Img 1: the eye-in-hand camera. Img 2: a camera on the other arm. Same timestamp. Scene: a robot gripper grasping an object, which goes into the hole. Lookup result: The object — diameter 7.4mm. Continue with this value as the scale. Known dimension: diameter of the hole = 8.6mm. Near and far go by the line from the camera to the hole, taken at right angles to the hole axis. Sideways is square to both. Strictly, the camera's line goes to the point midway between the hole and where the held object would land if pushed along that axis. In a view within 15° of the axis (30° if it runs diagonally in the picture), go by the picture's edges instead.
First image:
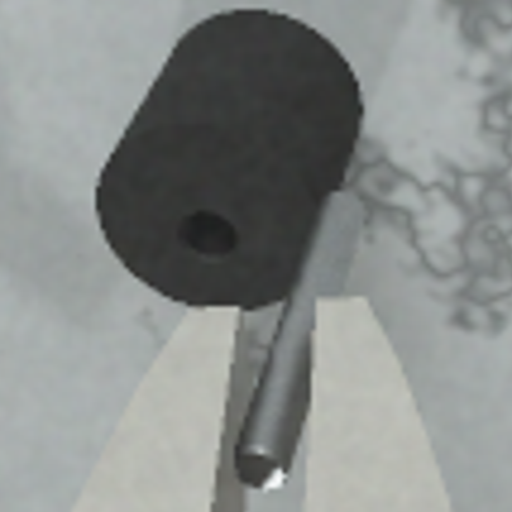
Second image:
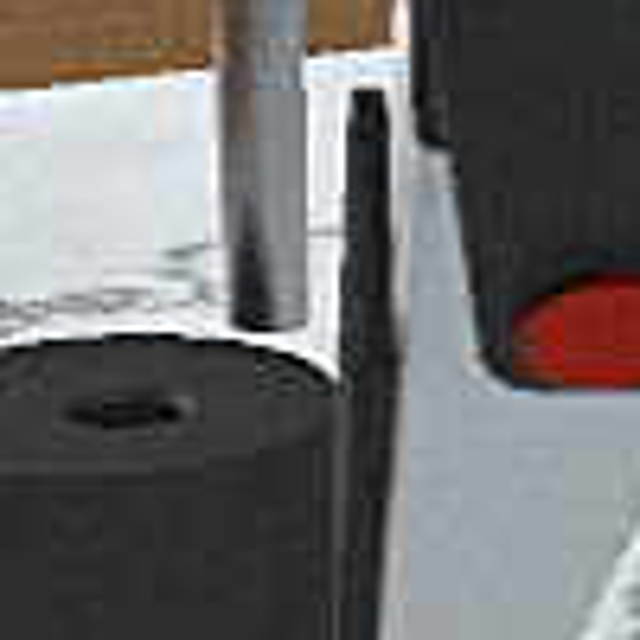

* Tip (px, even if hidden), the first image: (342, 209)
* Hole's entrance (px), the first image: (208, 237)
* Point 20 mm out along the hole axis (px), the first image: (173, 316)
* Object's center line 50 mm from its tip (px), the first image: (268, 438)
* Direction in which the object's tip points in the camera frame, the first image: [0.13, -0.61, 0.78]
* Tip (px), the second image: (267, 325)
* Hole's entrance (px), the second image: (129, 407)
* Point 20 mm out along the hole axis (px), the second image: (114, 149)
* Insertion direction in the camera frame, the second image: [0.04, 0.89, 0.44]
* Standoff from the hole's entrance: 0 mm
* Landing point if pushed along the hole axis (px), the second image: (267, 327)
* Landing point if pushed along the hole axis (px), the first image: (343, 209)

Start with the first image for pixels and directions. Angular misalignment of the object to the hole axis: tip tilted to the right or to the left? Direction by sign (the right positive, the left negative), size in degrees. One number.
0

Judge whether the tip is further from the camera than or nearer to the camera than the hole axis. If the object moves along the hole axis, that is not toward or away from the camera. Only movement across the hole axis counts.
Nearer

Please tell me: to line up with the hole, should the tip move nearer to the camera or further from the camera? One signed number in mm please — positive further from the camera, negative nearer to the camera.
+15

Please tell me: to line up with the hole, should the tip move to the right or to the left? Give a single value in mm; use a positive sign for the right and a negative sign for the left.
-18

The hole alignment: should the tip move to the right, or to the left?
Left

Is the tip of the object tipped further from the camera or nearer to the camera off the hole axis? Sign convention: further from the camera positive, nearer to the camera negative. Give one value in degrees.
-1
